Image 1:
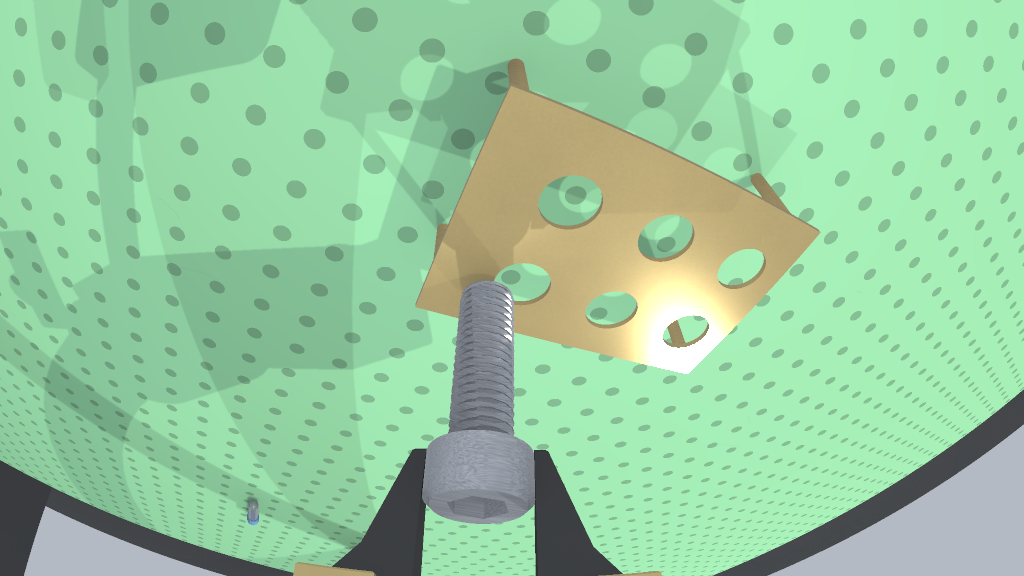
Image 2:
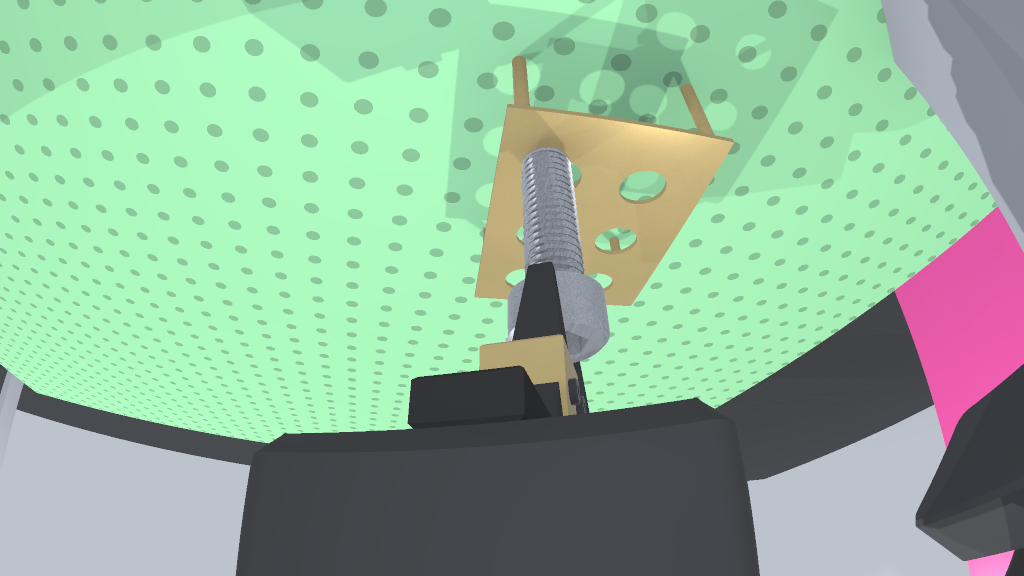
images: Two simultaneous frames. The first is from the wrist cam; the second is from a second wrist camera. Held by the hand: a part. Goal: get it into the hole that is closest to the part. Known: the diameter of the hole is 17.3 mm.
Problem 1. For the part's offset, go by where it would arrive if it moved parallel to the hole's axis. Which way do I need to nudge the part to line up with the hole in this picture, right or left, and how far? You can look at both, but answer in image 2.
Right, 2.9 mm
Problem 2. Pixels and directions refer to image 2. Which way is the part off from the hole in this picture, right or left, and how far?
Left, 2.9 mm
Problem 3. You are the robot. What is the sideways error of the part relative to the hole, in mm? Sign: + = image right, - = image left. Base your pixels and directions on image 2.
-2.9 mm
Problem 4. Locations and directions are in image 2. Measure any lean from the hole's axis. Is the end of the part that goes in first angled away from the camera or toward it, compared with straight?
away
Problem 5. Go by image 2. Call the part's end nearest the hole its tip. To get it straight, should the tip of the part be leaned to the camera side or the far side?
Lean it 2° to the camera side.
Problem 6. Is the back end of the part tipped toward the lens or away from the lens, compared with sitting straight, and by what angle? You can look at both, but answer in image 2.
Toward the lens, 2°
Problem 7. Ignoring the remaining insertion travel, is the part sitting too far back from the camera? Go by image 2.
No.
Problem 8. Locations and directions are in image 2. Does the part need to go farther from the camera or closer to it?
Farther from the camera, by 10.3 mm.
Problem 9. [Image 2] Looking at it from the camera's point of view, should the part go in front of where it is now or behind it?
behind
